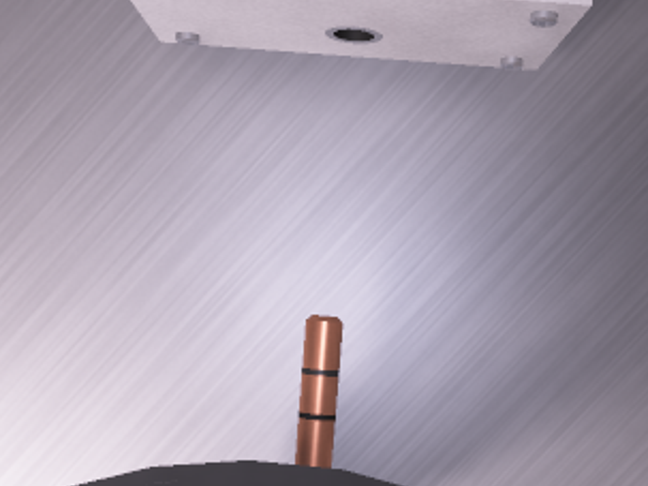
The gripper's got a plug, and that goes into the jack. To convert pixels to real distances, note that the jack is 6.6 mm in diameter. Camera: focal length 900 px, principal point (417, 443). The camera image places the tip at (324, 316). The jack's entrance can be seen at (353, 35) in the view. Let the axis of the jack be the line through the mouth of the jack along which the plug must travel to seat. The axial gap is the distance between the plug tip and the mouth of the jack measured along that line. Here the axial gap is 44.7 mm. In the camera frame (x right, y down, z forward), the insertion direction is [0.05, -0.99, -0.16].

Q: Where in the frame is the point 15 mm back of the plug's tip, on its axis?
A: (318, 404)
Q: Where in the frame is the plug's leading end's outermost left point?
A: (311, 314)
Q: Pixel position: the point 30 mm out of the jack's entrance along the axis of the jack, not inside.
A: (346, 227)
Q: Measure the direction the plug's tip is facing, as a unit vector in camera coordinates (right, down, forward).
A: [0.09, -0.99, -0.11]
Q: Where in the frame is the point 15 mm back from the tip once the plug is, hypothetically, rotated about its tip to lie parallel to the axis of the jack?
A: (321, 403)
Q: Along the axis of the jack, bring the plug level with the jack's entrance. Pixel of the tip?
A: (334, 37)
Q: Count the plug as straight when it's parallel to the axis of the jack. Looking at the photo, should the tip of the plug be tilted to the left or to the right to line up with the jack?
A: To the left.
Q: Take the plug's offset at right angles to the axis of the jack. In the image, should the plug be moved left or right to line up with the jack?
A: Right
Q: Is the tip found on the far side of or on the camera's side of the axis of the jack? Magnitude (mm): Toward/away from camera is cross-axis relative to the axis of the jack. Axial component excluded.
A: 1.9 mm to the far side
